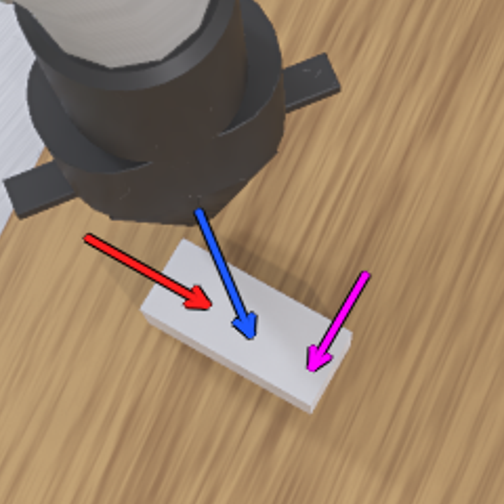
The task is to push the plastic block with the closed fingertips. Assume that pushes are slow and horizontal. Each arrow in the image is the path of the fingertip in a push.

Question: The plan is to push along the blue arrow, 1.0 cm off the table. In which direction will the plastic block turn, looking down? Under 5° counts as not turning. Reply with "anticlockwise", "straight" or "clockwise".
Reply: anticlockwise
